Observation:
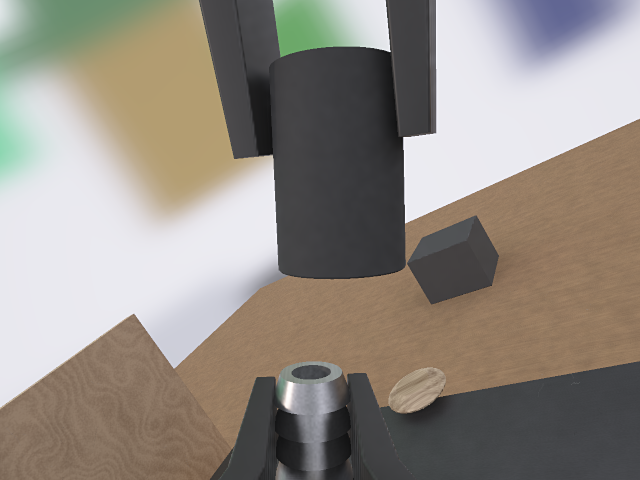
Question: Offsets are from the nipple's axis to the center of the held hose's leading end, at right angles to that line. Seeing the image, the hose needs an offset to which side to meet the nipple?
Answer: The left
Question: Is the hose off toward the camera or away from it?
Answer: toward
